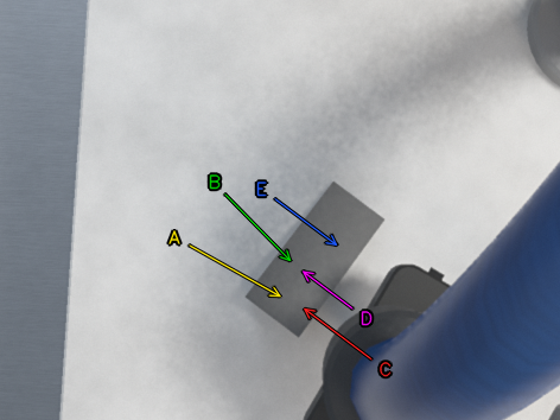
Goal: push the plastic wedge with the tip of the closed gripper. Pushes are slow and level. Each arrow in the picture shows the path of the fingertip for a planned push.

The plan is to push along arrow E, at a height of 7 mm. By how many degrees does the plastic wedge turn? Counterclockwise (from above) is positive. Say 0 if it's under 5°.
-35
